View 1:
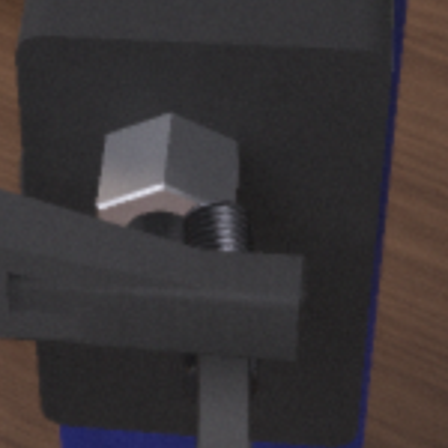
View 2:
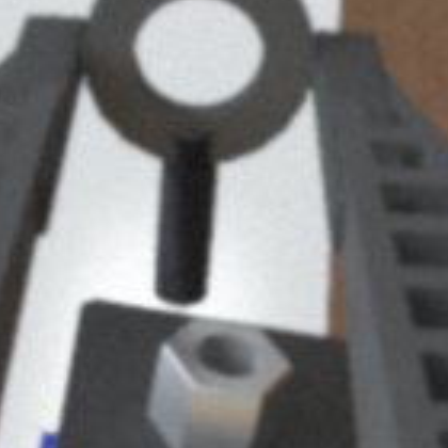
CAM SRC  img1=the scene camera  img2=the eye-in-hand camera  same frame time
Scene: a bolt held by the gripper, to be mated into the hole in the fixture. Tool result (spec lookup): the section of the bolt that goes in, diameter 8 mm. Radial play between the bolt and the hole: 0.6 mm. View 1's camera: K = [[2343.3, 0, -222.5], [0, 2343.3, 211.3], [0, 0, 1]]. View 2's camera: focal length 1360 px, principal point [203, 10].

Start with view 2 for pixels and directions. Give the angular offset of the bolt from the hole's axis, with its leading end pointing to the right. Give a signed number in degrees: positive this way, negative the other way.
7.0
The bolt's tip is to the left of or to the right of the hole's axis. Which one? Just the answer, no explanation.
left
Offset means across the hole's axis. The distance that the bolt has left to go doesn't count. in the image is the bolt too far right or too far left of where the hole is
too far left
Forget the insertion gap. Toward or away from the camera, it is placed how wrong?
Too far away from the camera
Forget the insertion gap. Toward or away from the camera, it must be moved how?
Toward the camera
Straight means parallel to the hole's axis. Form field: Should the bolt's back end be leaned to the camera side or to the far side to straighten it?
The back end should be leaned 4.1° to the camera side.
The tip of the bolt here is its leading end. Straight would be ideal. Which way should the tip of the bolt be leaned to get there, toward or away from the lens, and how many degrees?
Away from the lens, 4.1°
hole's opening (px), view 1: [163, 237]
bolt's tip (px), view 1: [216, 223]
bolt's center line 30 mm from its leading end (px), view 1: [221, 420]
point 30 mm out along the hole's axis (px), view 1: [139, 446]
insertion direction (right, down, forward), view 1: [0.19, -0.75, 0.64]
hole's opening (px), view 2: [227, 355]
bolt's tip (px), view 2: [180, 294]
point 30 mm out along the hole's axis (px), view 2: [274, 160]
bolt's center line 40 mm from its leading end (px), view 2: [201, 15]
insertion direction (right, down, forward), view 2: [-0.19, 0.90, 0.39]
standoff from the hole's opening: 3.9 mm
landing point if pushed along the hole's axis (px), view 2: [175, 317]
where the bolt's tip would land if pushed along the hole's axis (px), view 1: [219, 198]
